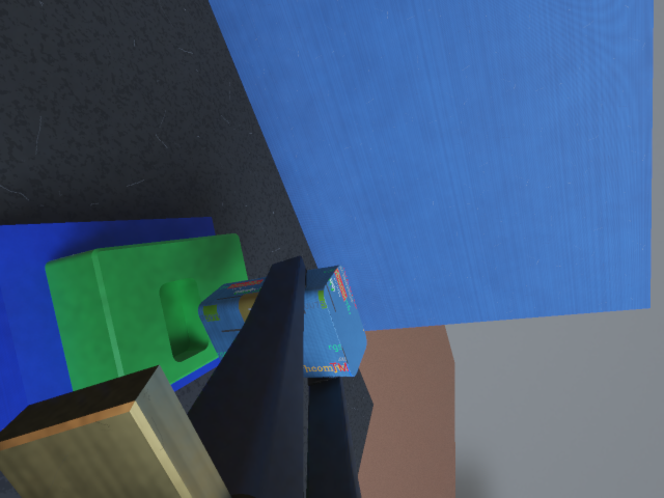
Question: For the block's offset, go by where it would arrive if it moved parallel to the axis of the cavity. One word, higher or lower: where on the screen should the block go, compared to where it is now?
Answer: higher
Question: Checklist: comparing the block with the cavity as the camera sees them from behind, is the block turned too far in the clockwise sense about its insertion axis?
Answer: No
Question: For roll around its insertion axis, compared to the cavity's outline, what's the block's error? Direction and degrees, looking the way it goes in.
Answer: Counterclockwise 16.7°
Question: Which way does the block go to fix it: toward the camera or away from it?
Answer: Away from the camera, 10.5 mm.
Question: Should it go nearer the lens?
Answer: No
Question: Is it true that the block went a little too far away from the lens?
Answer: No
